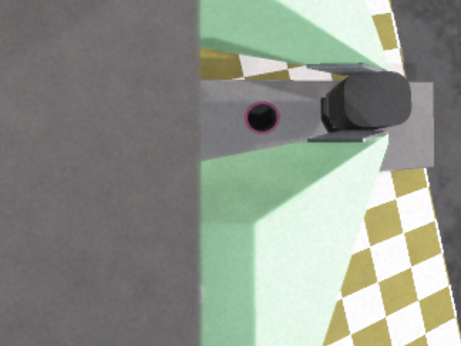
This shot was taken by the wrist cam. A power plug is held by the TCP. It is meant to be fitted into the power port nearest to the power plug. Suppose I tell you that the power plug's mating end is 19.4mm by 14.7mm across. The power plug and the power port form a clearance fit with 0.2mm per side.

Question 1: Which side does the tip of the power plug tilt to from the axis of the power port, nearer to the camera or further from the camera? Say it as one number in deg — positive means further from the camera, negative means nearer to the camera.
2.8
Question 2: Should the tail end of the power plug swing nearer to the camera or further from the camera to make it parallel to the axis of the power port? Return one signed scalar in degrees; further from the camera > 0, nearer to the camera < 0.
2.8
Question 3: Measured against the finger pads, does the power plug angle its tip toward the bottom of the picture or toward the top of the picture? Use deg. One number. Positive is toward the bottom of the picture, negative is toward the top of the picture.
6.8
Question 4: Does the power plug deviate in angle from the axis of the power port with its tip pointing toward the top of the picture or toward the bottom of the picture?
Down
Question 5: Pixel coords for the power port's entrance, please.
[344, 115]
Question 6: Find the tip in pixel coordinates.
[349, 110]
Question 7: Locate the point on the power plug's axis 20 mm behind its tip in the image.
[362, 105]
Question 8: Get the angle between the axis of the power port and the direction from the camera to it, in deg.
16.1
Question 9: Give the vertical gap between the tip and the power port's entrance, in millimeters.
11.9
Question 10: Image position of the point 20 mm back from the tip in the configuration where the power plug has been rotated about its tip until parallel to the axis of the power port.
[364, 111]
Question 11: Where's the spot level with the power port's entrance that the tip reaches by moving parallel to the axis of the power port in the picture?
[341, 110]
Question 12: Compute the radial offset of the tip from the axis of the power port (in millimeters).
2.7
